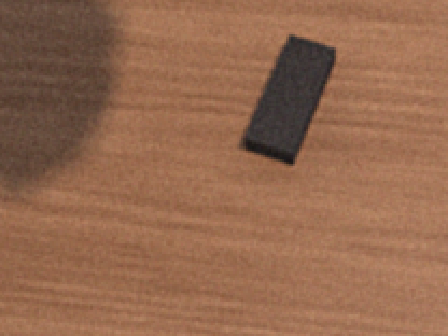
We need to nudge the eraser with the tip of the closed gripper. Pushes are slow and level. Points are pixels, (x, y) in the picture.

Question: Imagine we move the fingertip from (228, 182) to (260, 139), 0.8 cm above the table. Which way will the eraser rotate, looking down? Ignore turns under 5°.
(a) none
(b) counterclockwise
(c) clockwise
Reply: a
